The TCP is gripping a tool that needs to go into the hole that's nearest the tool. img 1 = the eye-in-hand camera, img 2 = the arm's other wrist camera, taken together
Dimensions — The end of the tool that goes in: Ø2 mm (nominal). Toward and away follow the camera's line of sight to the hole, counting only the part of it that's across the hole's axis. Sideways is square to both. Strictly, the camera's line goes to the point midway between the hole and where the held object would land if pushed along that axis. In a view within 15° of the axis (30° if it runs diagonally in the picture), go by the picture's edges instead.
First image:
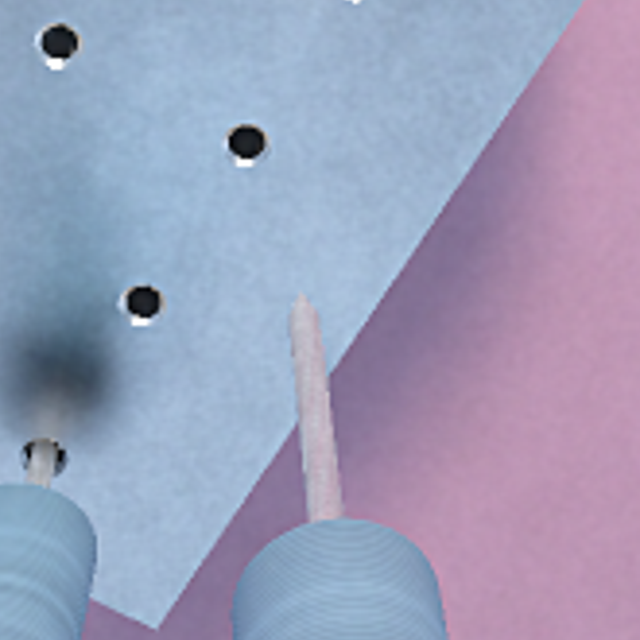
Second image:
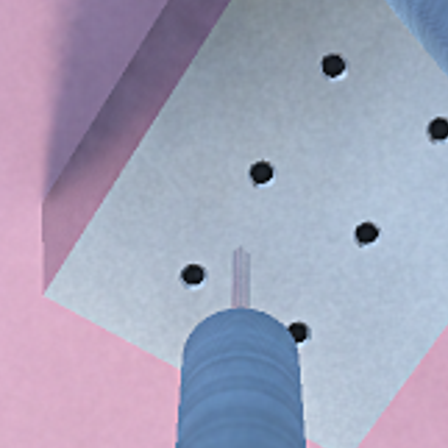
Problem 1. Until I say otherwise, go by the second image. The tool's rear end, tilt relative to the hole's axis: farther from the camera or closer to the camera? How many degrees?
closer, 2°
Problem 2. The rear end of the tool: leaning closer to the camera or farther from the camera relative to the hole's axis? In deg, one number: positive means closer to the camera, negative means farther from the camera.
2
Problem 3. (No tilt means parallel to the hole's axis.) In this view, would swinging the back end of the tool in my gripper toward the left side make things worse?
Yes
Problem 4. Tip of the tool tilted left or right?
Right
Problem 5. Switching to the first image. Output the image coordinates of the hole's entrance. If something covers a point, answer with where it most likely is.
(246, 145)
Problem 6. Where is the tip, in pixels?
(301, 294)
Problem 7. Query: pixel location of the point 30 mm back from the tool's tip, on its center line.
(335, 601)
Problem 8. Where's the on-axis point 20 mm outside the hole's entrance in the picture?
(225, 293)
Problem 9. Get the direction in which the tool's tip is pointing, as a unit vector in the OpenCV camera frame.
[-0.11, -0.31, 0.94]
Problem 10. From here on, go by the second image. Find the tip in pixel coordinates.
(240, 247)
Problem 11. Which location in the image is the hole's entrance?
(262, 174)
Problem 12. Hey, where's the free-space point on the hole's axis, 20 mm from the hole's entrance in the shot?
(284, 231)
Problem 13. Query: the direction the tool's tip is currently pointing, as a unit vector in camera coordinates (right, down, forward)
[0.11, -0.38, 0.92]
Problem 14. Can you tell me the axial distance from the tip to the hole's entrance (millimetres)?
22 mm
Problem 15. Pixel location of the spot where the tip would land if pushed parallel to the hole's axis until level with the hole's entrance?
(220, 183)
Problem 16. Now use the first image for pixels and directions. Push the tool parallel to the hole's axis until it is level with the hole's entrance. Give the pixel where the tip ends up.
(315, 132)
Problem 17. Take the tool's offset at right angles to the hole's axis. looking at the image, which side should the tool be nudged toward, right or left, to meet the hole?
left
